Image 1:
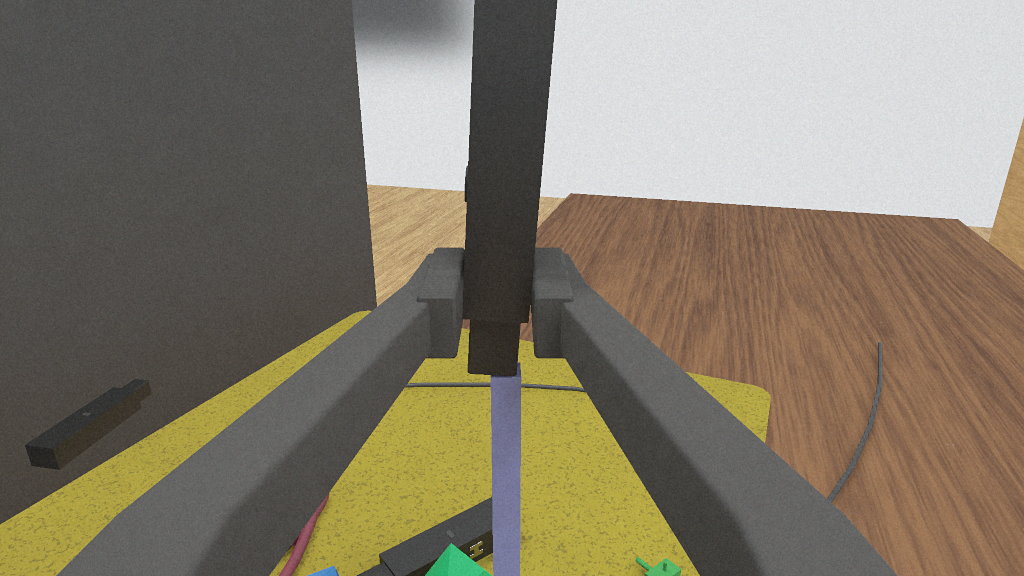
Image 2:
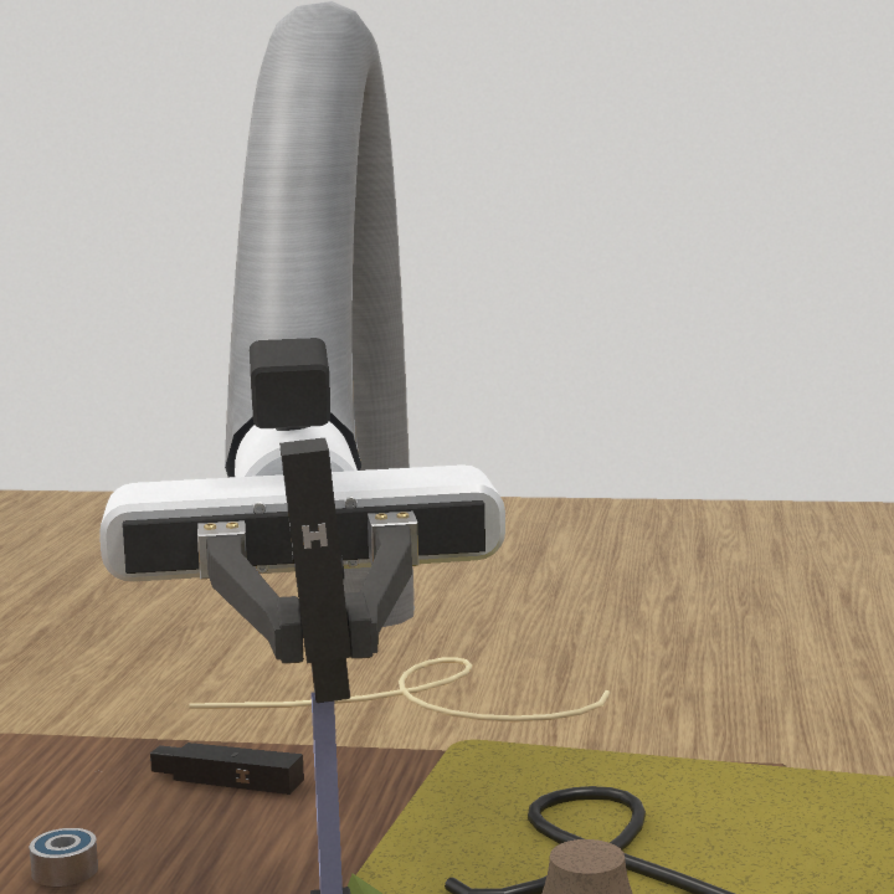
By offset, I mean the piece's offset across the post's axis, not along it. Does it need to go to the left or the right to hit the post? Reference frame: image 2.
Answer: left

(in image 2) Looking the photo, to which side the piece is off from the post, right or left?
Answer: Right

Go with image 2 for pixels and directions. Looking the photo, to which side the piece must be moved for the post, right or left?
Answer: Left

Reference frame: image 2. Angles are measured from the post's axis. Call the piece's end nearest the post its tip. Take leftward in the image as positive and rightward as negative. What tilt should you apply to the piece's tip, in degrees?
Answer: 4°

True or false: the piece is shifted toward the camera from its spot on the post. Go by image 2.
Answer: True
